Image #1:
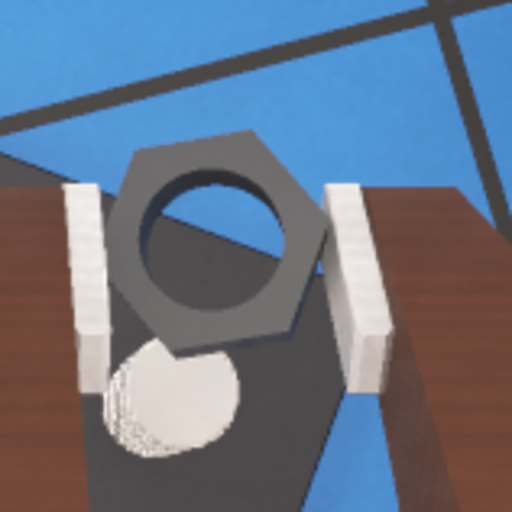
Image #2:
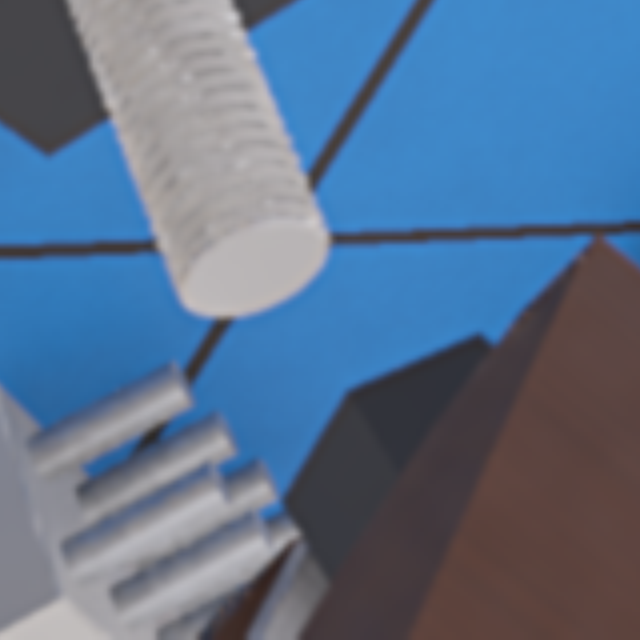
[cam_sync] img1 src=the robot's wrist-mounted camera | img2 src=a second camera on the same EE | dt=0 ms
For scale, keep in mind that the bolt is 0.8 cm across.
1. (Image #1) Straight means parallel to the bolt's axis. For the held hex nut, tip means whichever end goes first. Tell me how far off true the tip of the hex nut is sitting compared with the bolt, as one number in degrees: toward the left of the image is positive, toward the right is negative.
-8.9°
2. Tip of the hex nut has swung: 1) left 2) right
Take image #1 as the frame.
2
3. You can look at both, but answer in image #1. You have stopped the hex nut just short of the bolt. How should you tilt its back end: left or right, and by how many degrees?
Right, 8.9°
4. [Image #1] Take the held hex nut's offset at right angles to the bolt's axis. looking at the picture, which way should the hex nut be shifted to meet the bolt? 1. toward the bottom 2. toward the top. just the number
1
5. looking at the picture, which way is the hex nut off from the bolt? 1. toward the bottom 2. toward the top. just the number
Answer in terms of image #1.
2
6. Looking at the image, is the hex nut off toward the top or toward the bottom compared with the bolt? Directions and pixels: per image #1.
It's off toward the top of the image.
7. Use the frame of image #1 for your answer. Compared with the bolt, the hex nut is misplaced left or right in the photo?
Right
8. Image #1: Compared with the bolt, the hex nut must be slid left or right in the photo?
Left
